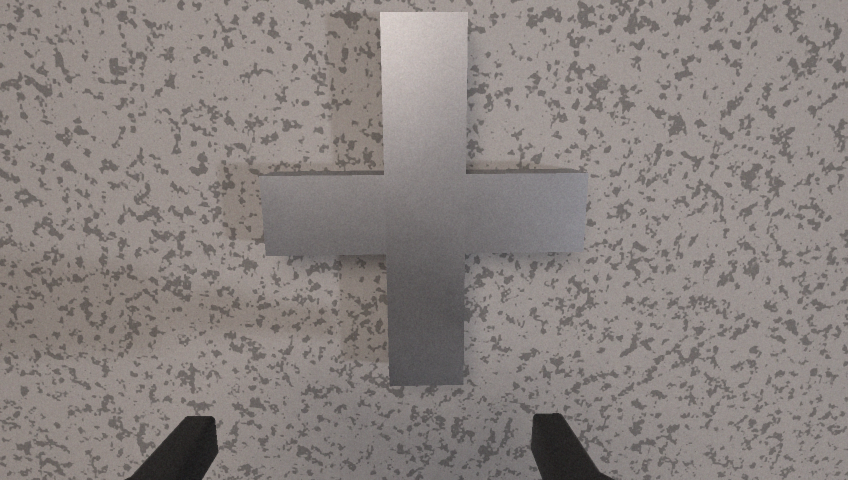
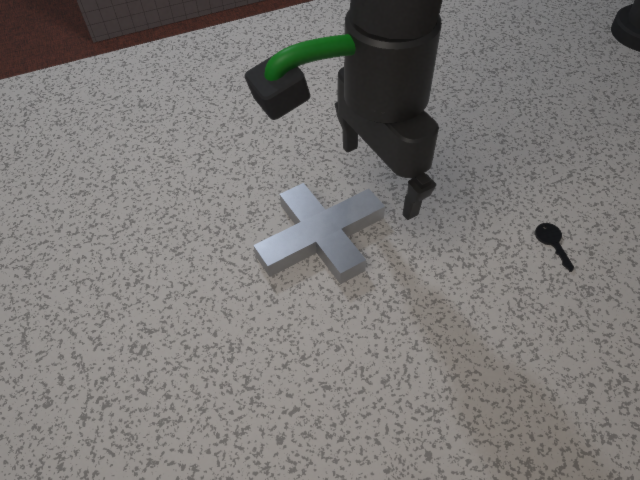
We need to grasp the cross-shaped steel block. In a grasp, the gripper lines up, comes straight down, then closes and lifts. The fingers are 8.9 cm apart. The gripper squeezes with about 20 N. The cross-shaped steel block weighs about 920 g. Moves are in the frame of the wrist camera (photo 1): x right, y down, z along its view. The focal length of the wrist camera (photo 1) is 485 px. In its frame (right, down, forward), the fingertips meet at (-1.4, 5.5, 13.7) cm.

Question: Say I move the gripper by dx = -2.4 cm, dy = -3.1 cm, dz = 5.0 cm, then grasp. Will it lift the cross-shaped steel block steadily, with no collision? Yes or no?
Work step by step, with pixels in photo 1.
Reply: Open fingertips: (210, 302) and (442, 302)
Their height above the table: 1.1 cm
Way in: a finger hits the cross-shaped steel block at (447, 325).
Answer: No

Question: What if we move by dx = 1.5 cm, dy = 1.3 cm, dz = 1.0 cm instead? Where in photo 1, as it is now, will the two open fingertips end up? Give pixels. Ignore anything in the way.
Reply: (280, 464) and (572, 461)

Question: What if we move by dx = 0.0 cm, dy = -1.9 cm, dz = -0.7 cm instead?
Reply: (205, 374) and (537, 372)

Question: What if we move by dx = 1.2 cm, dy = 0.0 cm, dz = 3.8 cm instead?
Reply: (295, 392) and (542, 390)

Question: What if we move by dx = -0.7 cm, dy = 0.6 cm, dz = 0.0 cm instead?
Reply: (192, 457) and (507, 454)

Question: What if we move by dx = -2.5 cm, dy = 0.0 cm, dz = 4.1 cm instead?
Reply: (195, 390) and (438, 389)
